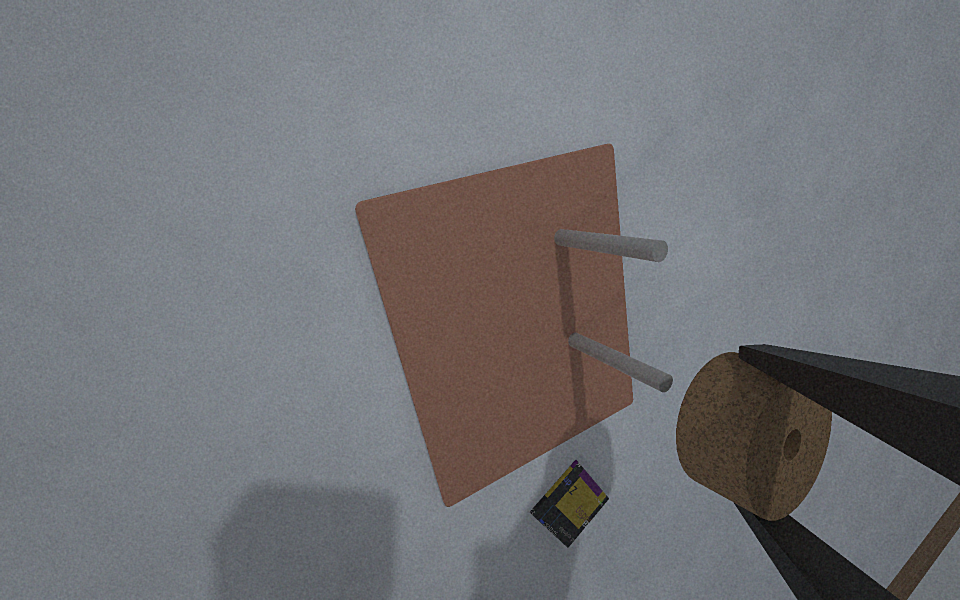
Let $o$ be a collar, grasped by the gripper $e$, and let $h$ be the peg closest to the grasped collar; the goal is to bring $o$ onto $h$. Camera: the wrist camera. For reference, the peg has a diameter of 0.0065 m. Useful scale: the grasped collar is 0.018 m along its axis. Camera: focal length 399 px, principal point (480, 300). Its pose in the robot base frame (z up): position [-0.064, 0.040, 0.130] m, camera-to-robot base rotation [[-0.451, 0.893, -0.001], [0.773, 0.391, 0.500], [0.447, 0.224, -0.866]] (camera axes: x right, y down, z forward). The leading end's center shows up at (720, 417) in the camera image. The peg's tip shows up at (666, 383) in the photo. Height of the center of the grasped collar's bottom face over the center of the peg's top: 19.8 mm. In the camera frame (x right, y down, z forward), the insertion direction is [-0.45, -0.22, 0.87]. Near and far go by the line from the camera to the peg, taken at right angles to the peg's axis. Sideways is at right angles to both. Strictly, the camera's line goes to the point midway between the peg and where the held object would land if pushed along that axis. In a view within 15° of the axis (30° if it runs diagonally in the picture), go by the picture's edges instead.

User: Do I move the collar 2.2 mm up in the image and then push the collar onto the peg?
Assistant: No. Swing the collar's back end 6 degrees down in the image and 3 degrees away from the camera, pivoting on its leading end. Then make that move, and slide it straight on.
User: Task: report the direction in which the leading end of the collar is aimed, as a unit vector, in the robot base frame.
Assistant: [0.10, 0.05, -0.99]
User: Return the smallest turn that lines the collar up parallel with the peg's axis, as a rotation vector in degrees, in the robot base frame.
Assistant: [-3, 6, 0]
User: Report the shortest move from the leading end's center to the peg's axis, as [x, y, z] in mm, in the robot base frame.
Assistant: [-2.2, 0.4, 0.0]
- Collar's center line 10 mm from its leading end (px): (757, 431)
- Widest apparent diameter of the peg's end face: 19 px
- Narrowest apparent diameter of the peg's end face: 12 px
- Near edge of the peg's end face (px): (660, 380)
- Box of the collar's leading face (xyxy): [675, 351, 759, 482]
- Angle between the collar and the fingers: 27 degrees
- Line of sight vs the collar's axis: 61 degrees
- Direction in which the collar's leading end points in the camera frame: [-0.45, -0.11, 0.88]
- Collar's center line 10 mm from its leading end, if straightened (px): (756, 435)
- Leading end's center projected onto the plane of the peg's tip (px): (662, 389)
